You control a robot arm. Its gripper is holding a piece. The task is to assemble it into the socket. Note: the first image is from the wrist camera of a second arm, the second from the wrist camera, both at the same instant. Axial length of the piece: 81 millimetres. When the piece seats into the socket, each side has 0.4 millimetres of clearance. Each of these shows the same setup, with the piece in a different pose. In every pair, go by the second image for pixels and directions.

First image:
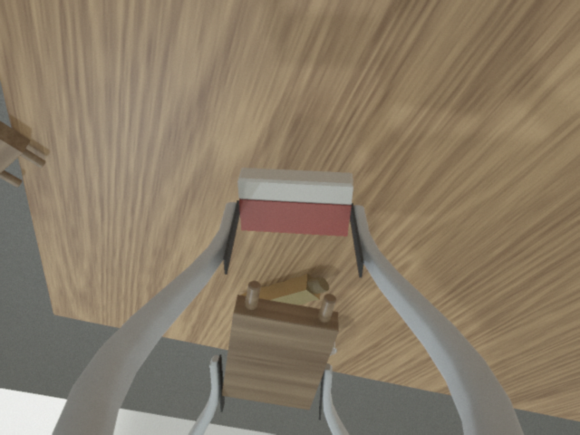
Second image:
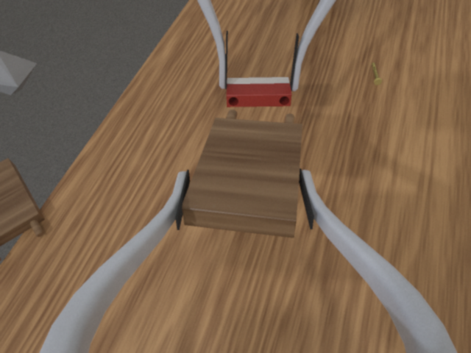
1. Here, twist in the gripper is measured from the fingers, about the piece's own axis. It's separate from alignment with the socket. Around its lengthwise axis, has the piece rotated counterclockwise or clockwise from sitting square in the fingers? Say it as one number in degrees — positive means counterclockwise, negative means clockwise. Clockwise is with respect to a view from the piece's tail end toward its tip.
0
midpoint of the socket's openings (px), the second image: [258, 101]
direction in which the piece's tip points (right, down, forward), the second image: [0.17, -0.66, 0.73]

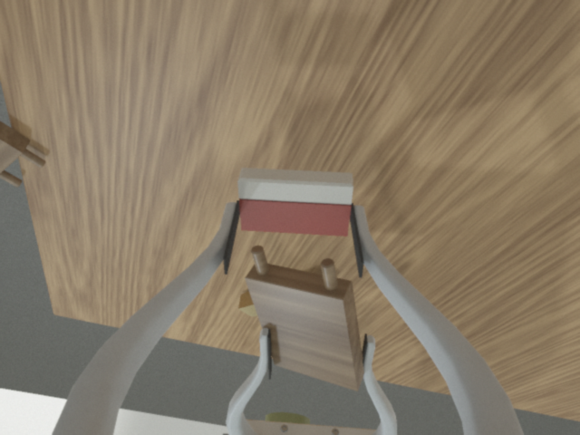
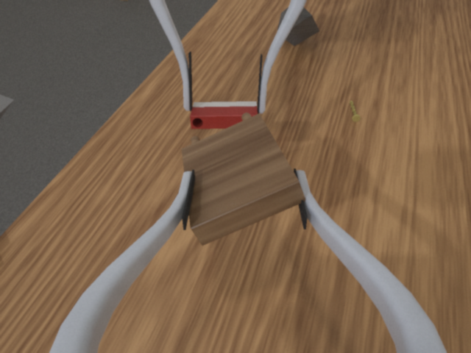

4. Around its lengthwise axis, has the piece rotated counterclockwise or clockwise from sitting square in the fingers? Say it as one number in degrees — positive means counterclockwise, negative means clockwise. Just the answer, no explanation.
+21
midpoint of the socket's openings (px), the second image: [223, 122]
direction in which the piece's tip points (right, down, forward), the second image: [-0.17, -0.53, 0.83]

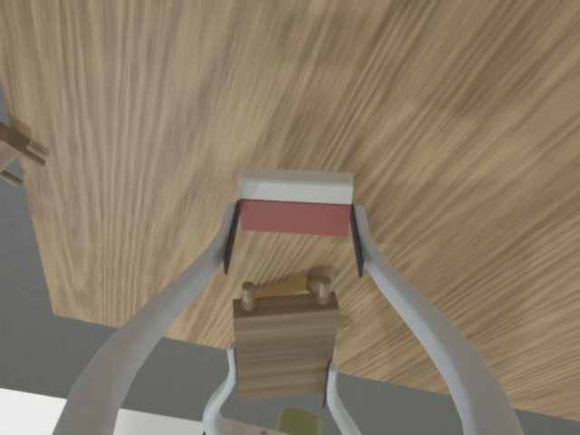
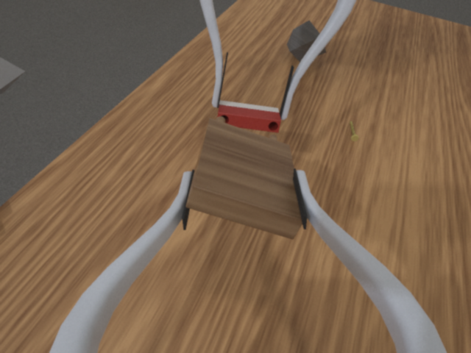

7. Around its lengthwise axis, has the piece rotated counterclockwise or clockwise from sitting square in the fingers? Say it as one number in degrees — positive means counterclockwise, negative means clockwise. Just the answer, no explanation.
-21
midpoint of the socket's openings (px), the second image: [248, 123]
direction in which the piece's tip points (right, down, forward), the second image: [0.03, -0.52, 0.85]

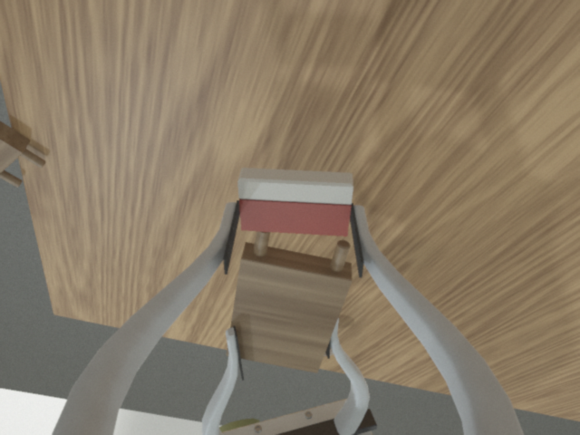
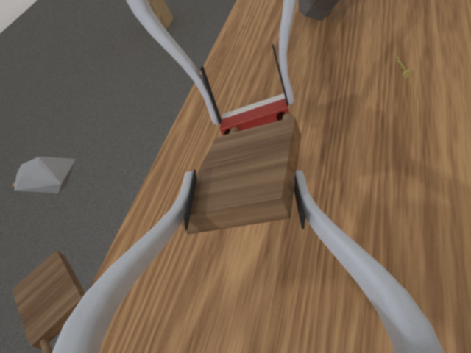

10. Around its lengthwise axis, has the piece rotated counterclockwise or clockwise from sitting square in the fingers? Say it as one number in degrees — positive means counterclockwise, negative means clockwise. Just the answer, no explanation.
+21
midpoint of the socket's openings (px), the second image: [255, 125]
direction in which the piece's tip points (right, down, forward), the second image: [0.20, -0.57, 0.79]

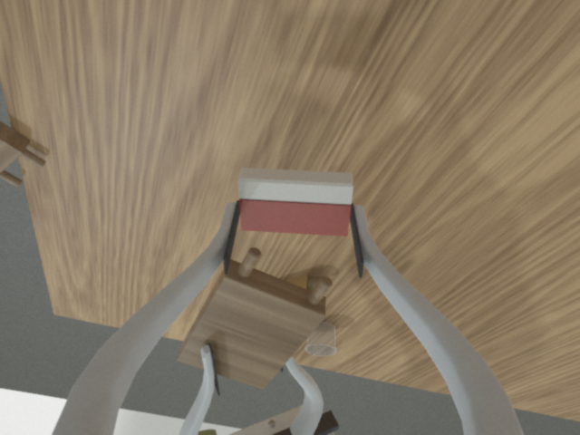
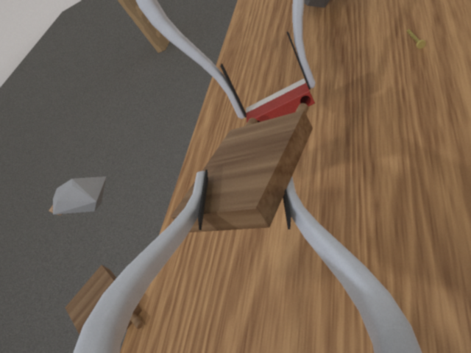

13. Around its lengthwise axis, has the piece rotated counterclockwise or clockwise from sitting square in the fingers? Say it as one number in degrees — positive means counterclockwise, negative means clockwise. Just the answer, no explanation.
+30
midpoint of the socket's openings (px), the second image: [280, 113]
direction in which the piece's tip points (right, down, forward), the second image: [0.39, -0.66, 0.65]

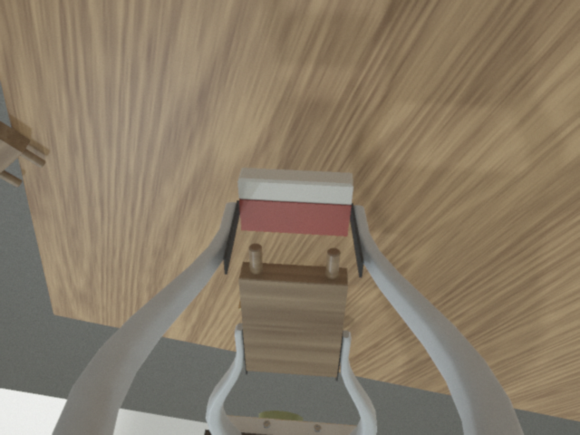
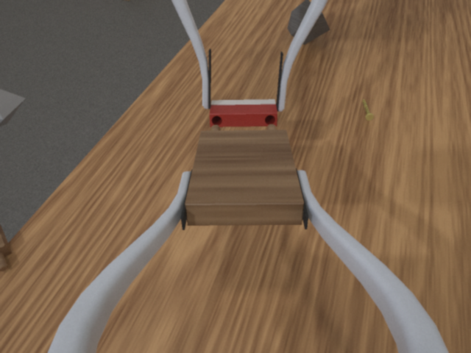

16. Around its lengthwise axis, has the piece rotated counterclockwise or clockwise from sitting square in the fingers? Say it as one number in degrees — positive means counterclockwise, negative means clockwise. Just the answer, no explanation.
0
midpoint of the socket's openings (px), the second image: [243, 120]
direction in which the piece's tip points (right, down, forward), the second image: [0.01, -0.53, 0.84]
